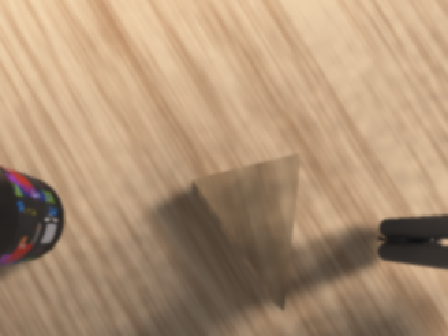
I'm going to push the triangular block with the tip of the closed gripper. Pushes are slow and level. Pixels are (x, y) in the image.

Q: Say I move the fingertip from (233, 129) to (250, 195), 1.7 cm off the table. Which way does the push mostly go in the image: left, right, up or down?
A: down

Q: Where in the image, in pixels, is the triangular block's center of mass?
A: (254, 215)

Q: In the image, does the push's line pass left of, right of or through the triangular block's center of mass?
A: Through it

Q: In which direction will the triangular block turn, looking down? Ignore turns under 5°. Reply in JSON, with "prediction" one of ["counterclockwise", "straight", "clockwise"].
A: {"prediction": "straight"}
